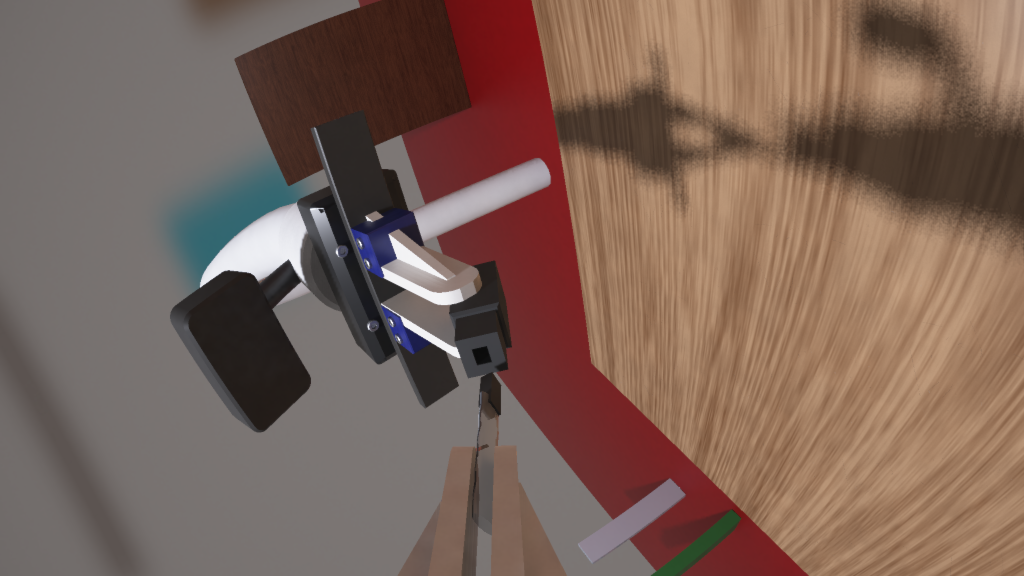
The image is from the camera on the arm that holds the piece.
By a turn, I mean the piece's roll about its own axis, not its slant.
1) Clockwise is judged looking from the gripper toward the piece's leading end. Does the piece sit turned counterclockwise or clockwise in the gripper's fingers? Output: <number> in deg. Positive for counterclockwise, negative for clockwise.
27

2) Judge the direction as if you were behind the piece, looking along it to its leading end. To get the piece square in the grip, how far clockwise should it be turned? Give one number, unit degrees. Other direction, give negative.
27

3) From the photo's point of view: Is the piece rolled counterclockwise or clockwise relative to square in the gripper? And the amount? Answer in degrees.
27° counterclockwise
